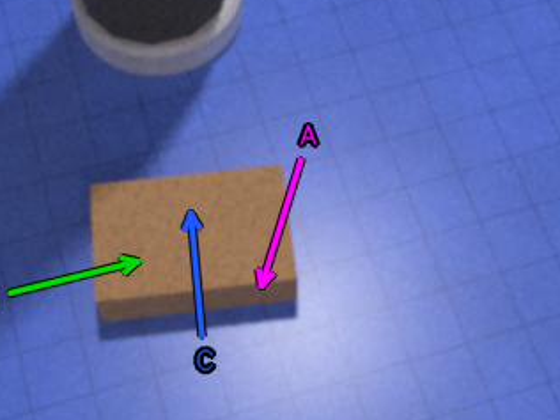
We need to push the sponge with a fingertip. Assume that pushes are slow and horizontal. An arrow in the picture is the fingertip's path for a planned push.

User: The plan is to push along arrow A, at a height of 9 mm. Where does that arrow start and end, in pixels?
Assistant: From [301, 159] to [261, 286]

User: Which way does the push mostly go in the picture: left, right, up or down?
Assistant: down

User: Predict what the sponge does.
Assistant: It slides, and turns clockwise by about 40° (seen from above).
